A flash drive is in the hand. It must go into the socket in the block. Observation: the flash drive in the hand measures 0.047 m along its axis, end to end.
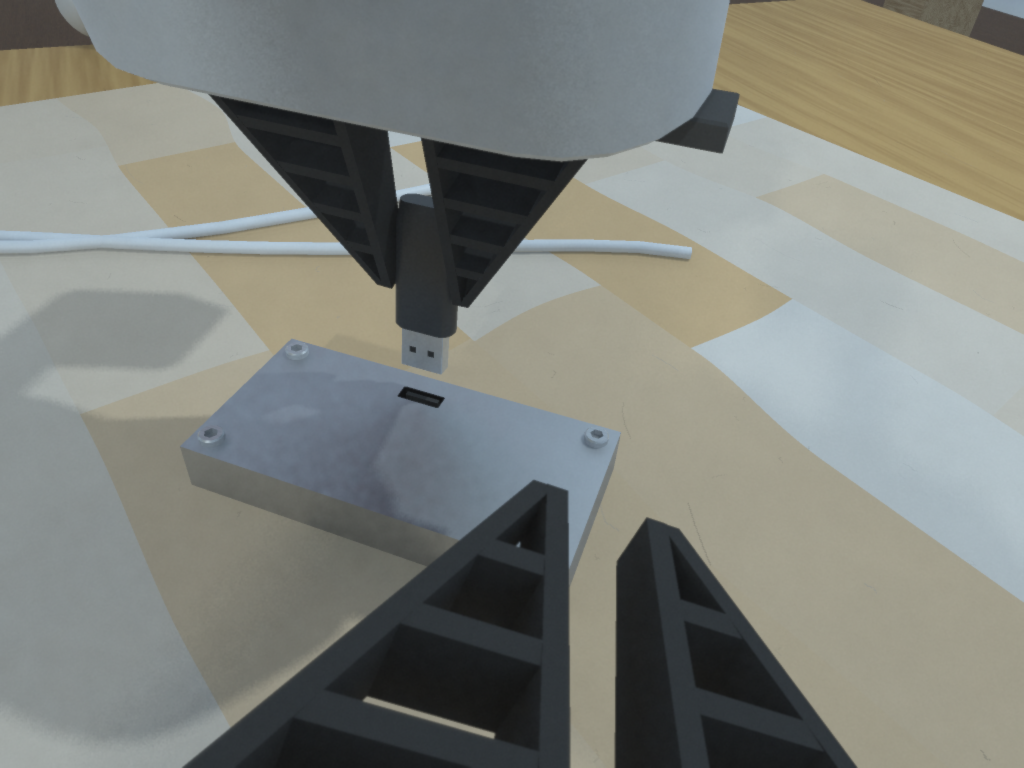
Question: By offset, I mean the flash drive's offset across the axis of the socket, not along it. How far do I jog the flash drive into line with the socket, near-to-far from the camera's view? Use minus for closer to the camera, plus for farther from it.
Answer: -3.3 mm
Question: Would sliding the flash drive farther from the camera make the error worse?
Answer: Yes
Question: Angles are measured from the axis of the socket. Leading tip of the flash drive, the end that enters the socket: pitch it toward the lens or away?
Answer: Away
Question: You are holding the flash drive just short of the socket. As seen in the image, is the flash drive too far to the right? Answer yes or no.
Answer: Yes
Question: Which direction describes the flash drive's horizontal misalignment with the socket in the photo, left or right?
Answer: Right
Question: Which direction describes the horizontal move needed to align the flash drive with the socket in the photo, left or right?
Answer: Left
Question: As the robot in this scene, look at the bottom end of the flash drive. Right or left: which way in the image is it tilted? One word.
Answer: left
